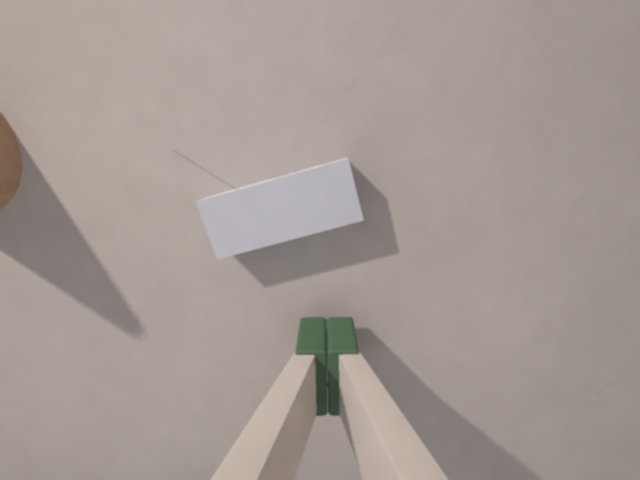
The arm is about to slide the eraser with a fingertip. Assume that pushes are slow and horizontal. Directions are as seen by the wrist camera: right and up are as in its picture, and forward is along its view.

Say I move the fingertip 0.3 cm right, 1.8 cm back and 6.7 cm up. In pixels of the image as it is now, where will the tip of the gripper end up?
(336, 175)

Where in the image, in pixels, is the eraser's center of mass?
(282, 208)

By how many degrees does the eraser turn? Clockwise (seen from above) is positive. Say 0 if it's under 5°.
-48

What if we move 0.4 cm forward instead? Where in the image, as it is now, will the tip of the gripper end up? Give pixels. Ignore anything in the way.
(326, 342)

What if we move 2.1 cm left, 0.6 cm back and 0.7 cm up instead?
(273, 331)
